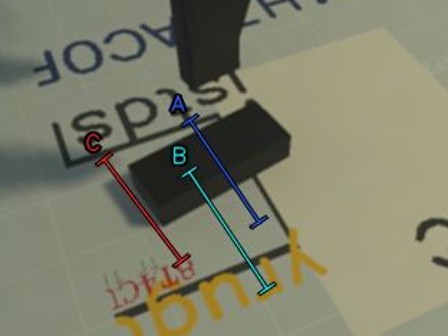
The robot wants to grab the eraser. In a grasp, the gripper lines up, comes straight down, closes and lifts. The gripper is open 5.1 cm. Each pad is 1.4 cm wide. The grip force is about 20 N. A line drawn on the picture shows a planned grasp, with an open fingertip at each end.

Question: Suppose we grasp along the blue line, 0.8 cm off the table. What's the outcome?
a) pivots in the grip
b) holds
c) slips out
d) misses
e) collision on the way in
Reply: b
